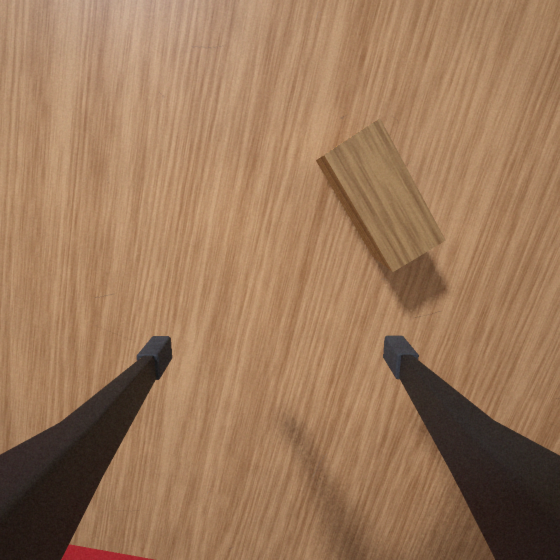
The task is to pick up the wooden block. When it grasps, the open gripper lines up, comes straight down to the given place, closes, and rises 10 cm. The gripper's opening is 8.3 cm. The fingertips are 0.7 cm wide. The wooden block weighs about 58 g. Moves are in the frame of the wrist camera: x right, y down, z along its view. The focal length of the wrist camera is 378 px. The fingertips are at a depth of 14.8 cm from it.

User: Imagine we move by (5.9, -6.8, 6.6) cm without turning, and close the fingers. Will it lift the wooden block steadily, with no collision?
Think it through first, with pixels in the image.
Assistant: Open fingertips: (308, 206) and (454, 206)
Their height above the table: 2.2 cm
Way in: clear.
The fingers overlap it by 2.2 cm from their tips.
Width at the pads: 4.2 cm
Once gripped, the pads press on it about 20° from head-on.
Weight: about 58 g
Center of mass: (375, 197), 0.6 cm horizontally from the middle of where it's gripped
The pads can hold that.
Answer: Yes
